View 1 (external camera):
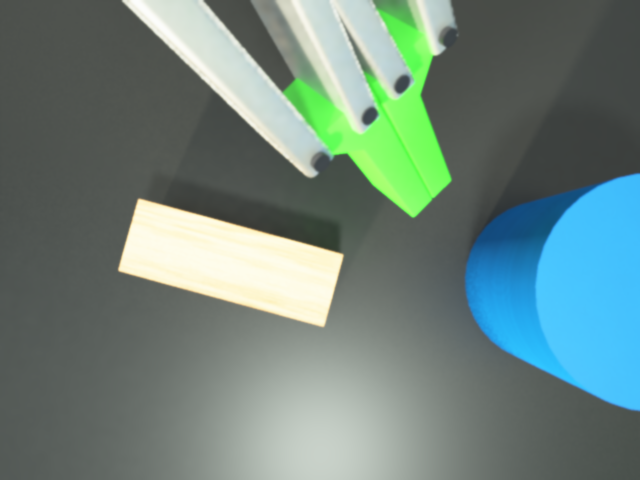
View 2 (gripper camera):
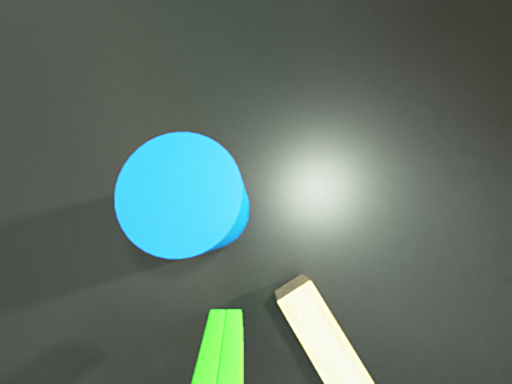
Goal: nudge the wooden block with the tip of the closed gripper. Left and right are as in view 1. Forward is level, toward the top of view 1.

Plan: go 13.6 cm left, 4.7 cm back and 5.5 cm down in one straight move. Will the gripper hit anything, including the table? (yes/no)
yes
